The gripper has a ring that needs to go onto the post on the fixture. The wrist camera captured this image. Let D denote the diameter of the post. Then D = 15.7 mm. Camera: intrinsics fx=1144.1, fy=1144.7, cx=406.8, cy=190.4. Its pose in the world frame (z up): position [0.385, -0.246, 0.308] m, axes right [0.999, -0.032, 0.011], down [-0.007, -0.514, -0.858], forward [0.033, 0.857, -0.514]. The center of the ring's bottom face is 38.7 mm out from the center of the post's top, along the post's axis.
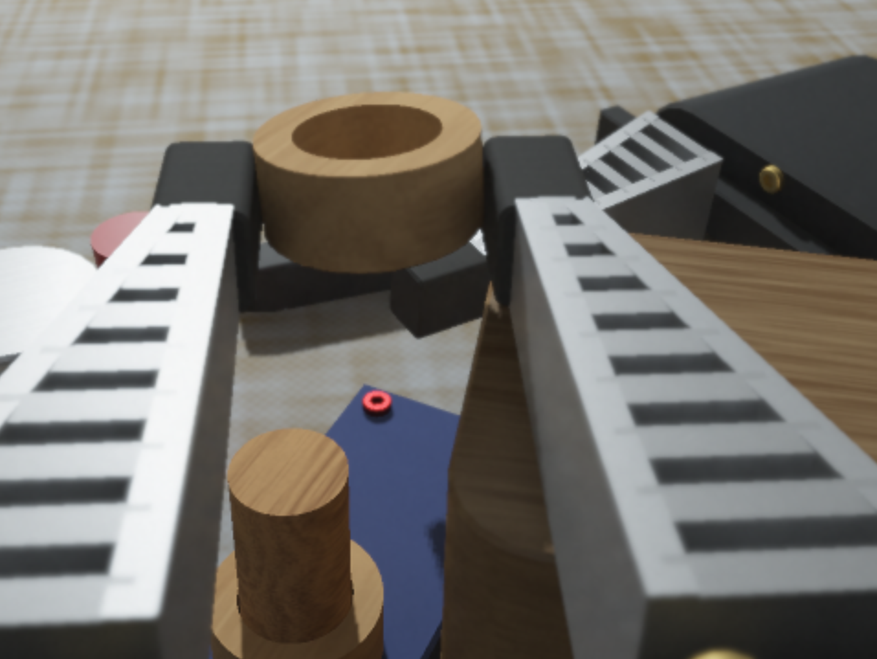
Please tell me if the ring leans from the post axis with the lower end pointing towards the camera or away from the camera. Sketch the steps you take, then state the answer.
If it were straight, the ring would be seen about 58° from end-on
It's seen about 64° from end-on
Its rear end leans 64 - 58 = 6° away from the camera, so its lower end points towards the camera
Final answer: towards
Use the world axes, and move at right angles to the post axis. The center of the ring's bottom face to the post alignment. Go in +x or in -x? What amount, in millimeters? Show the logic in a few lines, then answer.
Move right ≈ -11.3 mm, along [1.00, 0.05, 0.00]
Move away from the camera ≈ 1.4 mm, along [-0.05, 1.00, 0.00]
x: -11.3 × 1.0 + 1.4 × -0.05 = -11.4 mm
Final answer: -x, 11.4 mm
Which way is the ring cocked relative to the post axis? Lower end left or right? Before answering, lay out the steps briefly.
Lower end at (374, 221)
10 mm back along its center line: (367, 139)
If it were straight, that would be at (373, 143)
The difference has a component of 5.6 px left
At about 9.23 px/mm, that's 5.6 / 9.23 = 0.6 mm
Its rear end leans asin(0.6 / 10) = 3° that way, so its lower end points right
Final answer: right
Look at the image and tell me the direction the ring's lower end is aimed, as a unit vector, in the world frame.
[0.07, -0.12, -0.99]
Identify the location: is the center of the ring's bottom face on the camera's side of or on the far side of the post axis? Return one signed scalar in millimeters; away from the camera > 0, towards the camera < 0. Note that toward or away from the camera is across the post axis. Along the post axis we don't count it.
-1.4
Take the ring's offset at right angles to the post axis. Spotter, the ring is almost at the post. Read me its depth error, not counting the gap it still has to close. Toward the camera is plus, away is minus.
+1.4 mm
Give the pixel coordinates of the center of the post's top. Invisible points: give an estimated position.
(288, 470)
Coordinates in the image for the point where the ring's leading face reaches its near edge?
(379, 273)
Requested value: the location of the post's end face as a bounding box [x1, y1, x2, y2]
[227, 428, 348, 515]
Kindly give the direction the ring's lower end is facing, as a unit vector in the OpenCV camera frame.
[0.06, 0.91, 0.41]
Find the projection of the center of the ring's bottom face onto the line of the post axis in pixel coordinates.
(273, 218)
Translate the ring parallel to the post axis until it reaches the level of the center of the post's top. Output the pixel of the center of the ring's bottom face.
(375, 473)
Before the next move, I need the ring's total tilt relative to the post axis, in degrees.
8°
